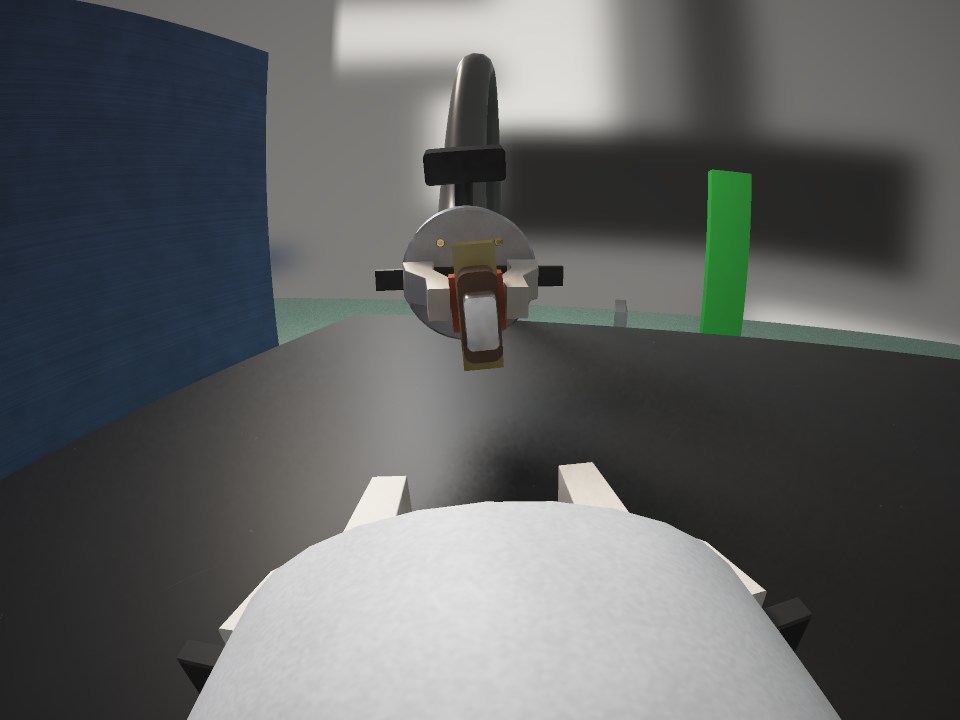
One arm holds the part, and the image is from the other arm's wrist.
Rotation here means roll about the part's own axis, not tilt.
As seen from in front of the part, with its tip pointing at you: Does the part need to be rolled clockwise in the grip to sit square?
yes

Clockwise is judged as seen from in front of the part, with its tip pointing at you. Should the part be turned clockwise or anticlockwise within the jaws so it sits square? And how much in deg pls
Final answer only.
4° clockwise
